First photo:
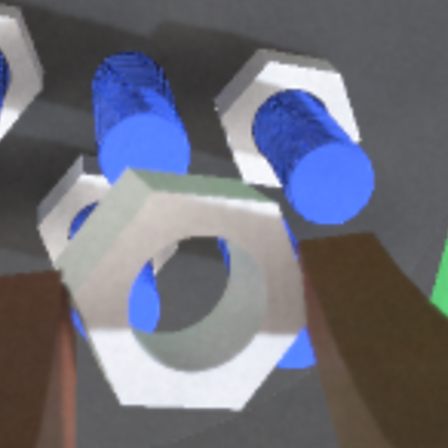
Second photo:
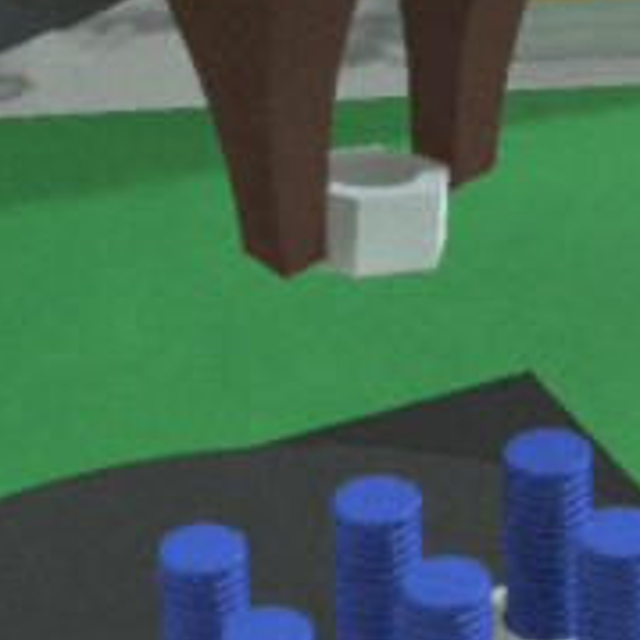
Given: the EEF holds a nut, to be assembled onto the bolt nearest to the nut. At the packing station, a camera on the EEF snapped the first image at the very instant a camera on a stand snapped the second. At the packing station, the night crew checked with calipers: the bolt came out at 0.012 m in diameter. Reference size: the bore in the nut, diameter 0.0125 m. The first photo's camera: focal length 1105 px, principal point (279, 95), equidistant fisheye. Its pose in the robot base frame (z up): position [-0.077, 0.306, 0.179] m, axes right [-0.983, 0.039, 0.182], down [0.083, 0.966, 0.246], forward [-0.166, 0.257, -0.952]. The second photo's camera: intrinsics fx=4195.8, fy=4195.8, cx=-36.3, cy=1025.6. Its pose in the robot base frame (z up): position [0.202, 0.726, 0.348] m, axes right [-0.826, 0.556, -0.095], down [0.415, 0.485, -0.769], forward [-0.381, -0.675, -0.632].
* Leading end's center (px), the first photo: (167, 271)
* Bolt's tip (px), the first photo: (144, 156)
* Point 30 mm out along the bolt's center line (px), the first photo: (164, 245)
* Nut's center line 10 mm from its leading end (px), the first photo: (198, 304)
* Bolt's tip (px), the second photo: (375, 497)
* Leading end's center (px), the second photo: (364, 250)
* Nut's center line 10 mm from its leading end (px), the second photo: (368, 173)
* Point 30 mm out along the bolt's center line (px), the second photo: (367, 298)
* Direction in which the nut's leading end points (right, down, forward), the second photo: [-0.01, 0.87, 0.49]
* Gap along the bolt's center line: 36.9 mm
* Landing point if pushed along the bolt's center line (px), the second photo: (373, 498)
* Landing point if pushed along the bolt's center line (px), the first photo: (142, 155)

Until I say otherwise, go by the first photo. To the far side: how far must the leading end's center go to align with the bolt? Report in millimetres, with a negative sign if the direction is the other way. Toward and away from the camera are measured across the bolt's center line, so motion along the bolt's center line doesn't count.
0.1

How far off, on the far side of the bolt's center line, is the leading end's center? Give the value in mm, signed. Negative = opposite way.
-0.1

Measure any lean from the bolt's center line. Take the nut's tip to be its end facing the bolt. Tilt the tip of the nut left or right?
Right

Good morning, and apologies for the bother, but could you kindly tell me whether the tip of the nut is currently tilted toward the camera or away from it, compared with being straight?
Away

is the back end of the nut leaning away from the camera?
no
